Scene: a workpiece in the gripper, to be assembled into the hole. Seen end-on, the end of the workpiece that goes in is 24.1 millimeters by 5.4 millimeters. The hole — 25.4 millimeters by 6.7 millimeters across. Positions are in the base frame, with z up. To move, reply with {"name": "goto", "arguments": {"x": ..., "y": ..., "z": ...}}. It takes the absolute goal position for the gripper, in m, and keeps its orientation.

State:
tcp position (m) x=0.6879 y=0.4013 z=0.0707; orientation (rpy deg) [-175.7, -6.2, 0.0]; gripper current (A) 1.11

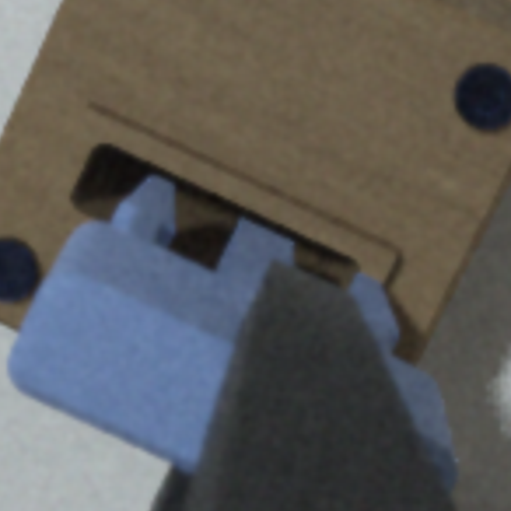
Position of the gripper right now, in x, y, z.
x=0.6879 y=0.4013 z=0.0707
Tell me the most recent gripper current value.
1.11 A
